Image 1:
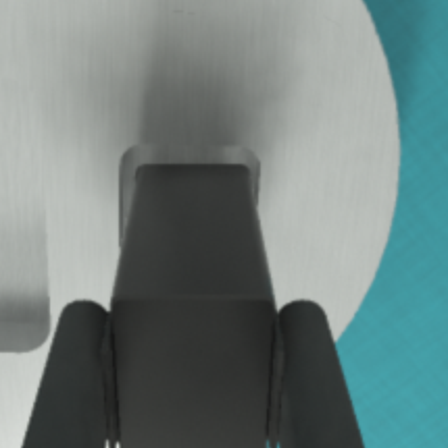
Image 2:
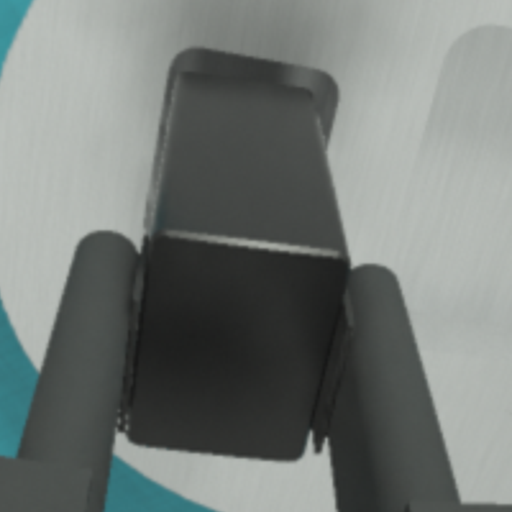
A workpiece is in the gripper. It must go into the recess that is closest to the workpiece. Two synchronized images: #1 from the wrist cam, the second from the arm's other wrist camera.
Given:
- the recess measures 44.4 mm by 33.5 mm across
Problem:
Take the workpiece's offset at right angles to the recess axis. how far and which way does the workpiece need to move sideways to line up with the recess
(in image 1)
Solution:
1.2 mm left
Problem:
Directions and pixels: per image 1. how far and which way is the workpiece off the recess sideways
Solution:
1.2 mm right
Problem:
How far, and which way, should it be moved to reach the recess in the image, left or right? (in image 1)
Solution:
1.2 mm left
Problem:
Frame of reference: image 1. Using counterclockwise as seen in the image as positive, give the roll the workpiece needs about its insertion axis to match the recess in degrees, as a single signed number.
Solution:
-2
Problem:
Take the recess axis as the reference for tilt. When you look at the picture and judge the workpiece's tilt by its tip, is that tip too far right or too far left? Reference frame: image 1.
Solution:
The tip is too far right.
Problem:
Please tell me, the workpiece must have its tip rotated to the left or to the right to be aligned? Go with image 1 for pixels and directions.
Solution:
To the left.
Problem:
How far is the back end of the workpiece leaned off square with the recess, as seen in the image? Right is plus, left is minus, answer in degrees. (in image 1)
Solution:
-2°
